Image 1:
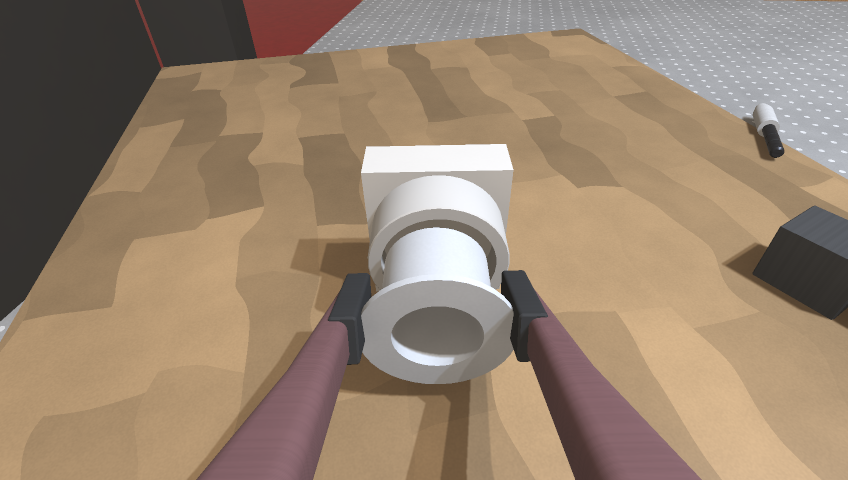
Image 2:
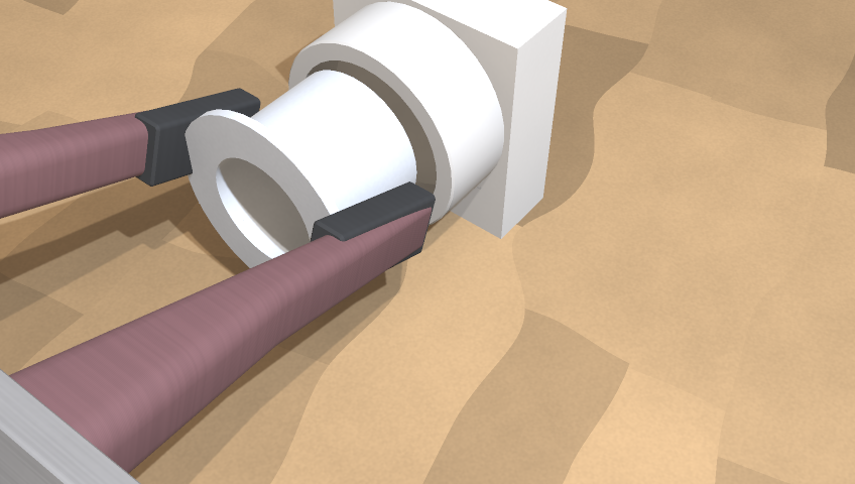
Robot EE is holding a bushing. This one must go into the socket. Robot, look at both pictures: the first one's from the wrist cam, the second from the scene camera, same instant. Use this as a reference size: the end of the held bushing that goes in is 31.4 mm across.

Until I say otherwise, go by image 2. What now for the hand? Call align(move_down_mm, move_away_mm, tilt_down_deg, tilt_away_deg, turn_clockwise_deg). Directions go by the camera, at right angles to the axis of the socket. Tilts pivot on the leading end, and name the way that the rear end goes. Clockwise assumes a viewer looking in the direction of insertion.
align(1.4, 0.3, 0, 0, 0)

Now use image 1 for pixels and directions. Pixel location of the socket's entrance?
x=438, y=265

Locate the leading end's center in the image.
x=435, y=268

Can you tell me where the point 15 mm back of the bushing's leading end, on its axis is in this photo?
x=436, y=304

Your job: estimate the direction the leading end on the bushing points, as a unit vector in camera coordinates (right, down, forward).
[0.00, -0.65, 0.76]

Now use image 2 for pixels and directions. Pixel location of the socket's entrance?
x=366, y=139

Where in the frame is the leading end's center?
x=356, y=139

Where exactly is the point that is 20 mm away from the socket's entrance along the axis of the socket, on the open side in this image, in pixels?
x=300, y=192

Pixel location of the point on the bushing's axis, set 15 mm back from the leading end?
x=305, y=178

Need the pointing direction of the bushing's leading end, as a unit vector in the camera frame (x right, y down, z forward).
[0.62, -0.57, 0.54]

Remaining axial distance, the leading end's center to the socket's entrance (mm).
2.3 mm

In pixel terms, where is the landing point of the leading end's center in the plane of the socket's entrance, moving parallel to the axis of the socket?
x=363, y=133

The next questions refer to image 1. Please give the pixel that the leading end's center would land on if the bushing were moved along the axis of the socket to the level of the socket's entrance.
x=435, y=263
